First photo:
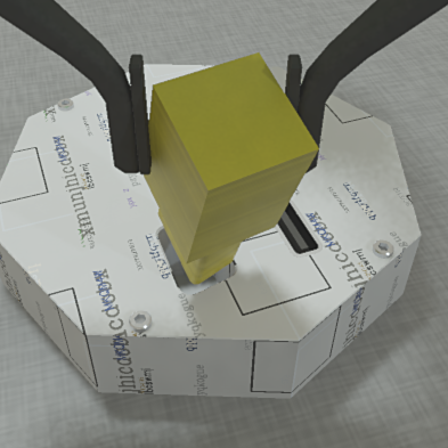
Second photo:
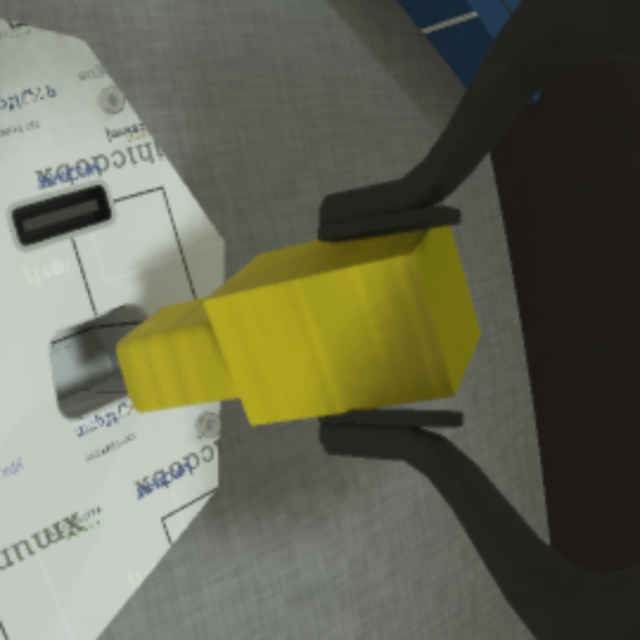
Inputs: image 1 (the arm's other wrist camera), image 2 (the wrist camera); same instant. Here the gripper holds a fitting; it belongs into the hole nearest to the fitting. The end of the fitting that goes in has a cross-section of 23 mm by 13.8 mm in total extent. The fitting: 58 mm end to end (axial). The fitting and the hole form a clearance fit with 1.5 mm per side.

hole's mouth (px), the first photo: [196, 252]
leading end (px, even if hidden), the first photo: [197, 239]
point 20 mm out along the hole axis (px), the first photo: [195, 200]
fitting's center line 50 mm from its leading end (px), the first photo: [227, 140]
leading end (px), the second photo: [151, 356]
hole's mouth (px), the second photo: [107, 359]
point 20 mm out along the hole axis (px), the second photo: [164, 357]
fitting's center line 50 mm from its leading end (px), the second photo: [400, 307]
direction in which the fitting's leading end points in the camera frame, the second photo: [-0.85, 0.15, 0.51]
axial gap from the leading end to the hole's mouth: 9.6 mm
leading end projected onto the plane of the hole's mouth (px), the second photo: [125, 357]
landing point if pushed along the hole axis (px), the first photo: [197, 263]
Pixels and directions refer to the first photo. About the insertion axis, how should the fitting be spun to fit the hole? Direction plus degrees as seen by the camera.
CW 7.5°
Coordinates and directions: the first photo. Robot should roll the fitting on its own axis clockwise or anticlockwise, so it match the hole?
clockwise
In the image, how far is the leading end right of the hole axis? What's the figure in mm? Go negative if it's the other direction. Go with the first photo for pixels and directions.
+0.2
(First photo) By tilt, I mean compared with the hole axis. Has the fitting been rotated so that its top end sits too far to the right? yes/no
yes
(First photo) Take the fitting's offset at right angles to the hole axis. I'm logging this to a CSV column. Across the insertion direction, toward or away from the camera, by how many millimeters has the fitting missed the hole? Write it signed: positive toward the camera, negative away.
4.1
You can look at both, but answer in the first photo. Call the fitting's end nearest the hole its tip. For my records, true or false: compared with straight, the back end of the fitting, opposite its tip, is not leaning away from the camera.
True
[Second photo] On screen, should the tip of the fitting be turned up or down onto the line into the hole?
up
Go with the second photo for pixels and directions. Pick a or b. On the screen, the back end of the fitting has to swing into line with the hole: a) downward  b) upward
a
